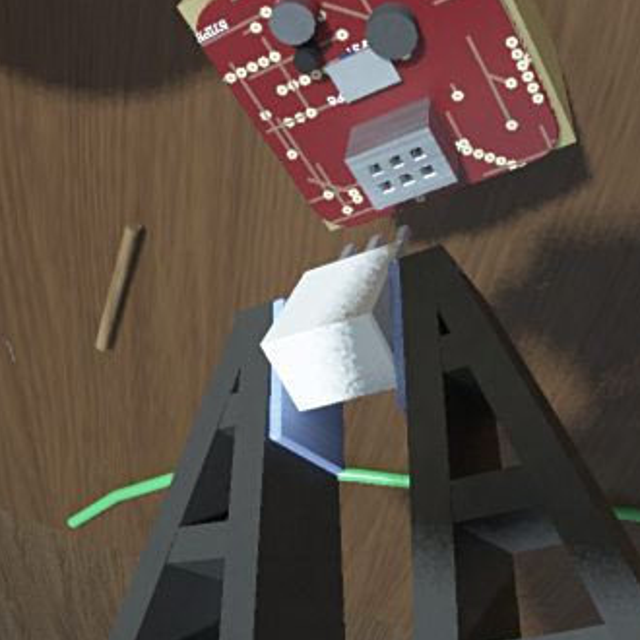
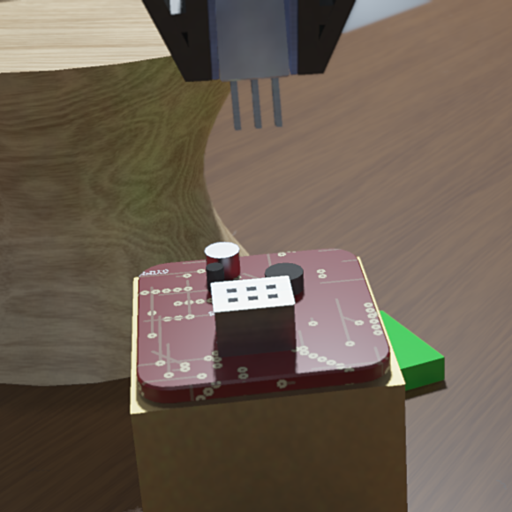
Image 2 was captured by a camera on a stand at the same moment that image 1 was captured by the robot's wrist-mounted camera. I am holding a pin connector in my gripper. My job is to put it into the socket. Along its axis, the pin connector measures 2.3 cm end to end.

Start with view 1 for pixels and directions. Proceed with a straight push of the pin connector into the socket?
No. Tilt the pin connector's back end 8° right and 13° away from the camera, pivoting on its tip. Shift the pin connector 1.0 mm right and 8.1 mm away from the camera. Then slide it straight in.
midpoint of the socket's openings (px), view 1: (401, 170)
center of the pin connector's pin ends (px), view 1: (384, 252)
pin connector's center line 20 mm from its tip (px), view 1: (341, 347)
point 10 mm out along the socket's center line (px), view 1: (397, 211)
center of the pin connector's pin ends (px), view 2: (258, 127)
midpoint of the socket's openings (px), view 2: (252, 293)
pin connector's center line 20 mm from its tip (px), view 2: (247, 8)
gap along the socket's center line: 28.1 mm
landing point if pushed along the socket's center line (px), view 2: (267, 272)
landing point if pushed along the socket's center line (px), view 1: (399, 124)

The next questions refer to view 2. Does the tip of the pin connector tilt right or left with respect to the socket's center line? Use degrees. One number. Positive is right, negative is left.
1
